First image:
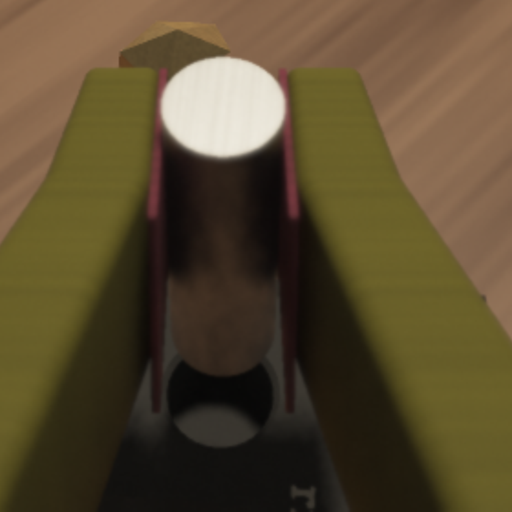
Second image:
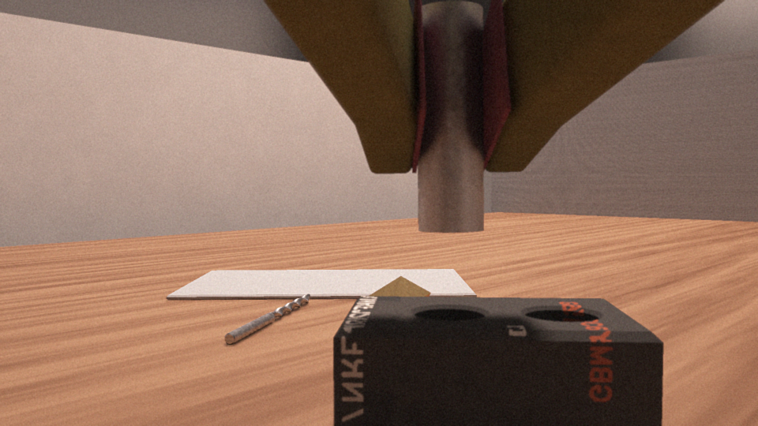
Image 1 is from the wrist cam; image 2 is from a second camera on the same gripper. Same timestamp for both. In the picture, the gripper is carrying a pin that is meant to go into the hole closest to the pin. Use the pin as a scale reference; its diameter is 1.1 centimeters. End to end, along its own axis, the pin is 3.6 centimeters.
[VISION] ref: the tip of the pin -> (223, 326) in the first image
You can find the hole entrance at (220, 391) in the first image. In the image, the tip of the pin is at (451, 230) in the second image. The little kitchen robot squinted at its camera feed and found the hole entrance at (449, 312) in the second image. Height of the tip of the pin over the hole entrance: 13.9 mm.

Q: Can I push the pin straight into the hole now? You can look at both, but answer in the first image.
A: Yes. It's lined up and straight, so push it straight in.
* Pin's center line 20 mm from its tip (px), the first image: (223, 214)
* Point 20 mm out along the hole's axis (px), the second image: (449, 193)
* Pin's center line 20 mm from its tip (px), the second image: (450, 110)
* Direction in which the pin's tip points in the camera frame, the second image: [0.01, 1.00, 0.05]
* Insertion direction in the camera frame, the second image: [0.00, 1.00, 0.05]
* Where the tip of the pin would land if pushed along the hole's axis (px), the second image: (450, 312)
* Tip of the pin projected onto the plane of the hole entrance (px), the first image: (221, 393)
